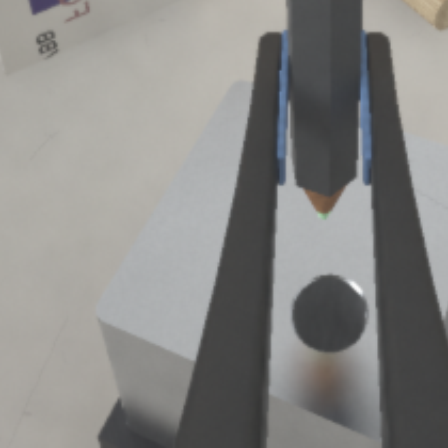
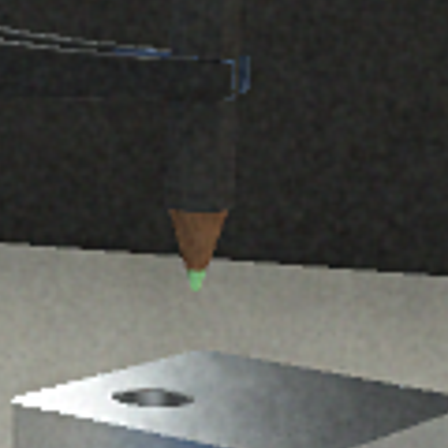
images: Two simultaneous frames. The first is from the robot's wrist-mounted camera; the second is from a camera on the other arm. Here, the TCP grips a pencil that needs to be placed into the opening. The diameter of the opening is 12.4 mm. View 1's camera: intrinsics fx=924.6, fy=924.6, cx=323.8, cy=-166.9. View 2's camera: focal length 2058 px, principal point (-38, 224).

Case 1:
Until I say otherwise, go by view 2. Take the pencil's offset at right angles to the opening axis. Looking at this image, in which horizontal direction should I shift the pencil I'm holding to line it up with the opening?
To the left.

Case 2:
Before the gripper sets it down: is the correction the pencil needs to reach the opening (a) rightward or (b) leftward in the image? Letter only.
b

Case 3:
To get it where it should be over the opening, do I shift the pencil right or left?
left
